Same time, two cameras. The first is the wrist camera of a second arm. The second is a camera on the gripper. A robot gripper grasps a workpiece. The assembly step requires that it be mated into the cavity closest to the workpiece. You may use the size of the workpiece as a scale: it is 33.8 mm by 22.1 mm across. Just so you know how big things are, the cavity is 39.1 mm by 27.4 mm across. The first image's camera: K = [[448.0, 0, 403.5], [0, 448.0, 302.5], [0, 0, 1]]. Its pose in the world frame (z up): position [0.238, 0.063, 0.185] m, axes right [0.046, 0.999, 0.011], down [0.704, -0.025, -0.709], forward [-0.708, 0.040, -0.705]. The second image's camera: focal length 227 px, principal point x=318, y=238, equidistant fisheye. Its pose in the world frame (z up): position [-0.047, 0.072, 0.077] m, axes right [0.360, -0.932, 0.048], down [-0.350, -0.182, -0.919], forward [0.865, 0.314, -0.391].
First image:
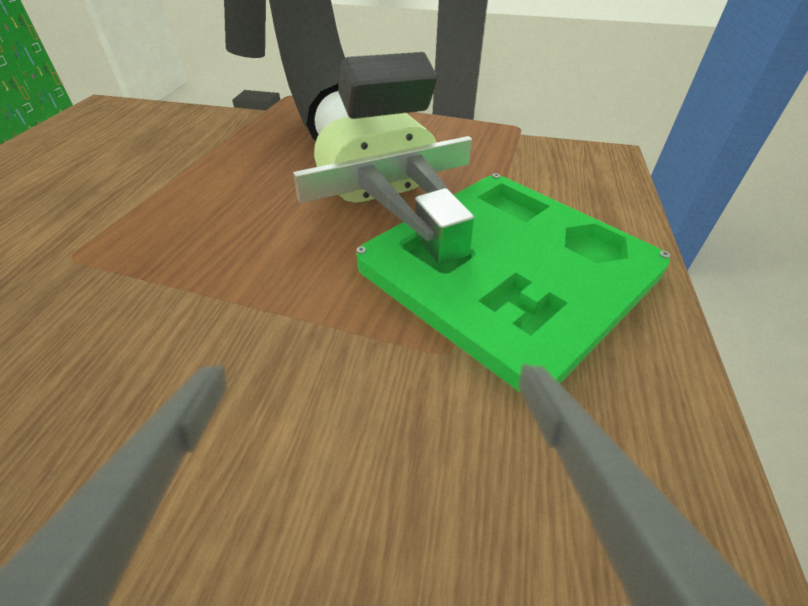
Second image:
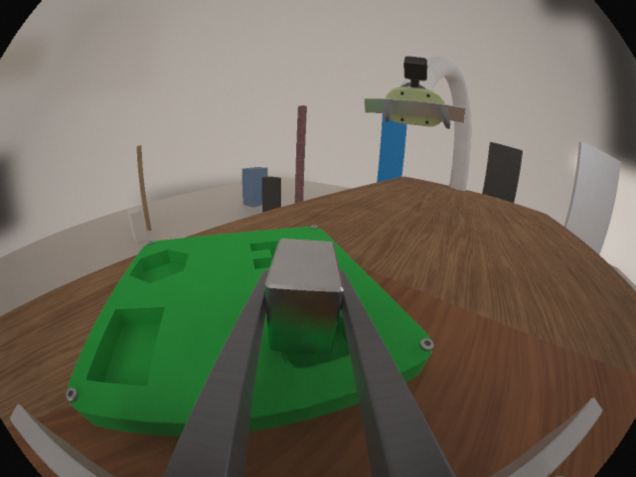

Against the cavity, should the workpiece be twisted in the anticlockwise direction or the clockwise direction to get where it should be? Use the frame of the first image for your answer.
anticlockwise
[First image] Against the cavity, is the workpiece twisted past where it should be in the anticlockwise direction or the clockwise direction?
clockwise
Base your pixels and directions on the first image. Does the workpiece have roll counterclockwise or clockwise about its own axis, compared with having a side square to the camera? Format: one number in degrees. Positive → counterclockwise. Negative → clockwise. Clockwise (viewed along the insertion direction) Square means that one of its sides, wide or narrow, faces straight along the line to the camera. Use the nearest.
+30.6
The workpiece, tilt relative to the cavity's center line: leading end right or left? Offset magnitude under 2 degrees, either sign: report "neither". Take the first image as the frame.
neither
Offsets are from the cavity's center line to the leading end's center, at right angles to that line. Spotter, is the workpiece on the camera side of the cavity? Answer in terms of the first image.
No
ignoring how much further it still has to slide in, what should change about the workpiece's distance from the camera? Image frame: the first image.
make it closer
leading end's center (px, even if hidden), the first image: x=441, y=245
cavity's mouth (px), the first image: x=436, y=248
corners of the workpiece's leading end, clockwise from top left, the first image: x=415, y=235, x=443, y=226, x=469, y=255, x=439, y=265
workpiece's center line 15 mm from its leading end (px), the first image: x=442, y=225
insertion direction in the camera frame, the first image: [-0.01, 0.71, 0.70]
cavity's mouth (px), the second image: x=311, y=321
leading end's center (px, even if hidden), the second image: x=301, y=322
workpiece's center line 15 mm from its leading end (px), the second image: x=303, y=292
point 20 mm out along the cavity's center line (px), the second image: x=313, y=281
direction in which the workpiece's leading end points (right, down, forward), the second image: [-0.08, 0.92, 0.38]
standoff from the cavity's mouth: 1 mm
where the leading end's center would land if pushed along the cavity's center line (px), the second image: x=301, y=323
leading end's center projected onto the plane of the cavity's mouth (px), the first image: x=441, y=245
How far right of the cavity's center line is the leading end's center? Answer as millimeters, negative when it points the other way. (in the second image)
-4
